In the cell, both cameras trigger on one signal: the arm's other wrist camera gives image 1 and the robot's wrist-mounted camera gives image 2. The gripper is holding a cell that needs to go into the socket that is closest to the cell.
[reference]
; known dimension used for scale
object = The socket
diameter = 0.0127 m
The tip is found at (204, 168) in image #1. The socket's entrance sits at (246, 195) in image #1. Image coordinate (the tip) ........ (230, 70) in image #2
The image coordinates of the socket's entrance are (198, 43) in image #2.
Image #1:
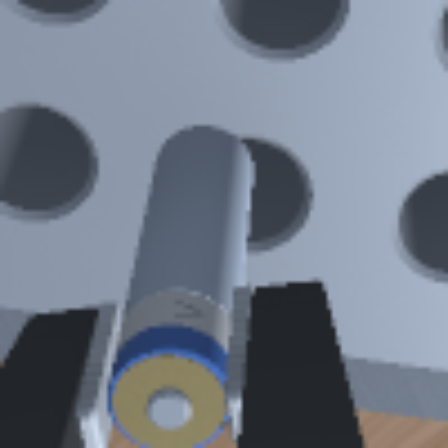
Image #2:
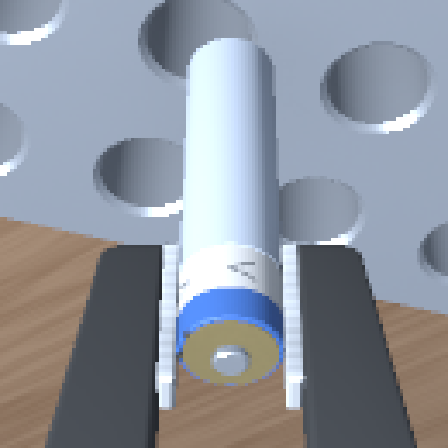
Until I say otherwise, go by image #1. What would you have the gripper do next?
Move the cell 4.8 mm right and 2.8 mm farther from the camera. Then push it straight in.
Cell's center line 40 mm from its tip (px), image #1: (173, 376)
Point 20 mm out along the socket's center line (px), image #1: (237, 289)
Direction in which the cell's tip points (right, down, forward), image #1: [-0.01, -0.43, 0.90]
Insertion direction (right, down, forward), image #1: [-0.02, -0.43, 0.90]
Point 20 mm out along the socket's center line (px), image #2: (194, 154)
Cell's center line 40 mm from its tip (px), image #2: (230, 322)
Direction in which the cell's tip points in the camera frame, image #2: [0.00, -0.67, 0.74]
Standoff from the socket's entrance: 0.2 mm
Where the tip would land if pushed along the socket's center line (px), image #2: (230, 69)
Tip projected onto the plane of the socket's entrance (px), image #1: (204, 167)
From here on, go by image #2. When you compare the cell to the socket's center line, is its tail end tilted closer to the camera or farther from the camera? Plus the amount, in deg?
0 deg
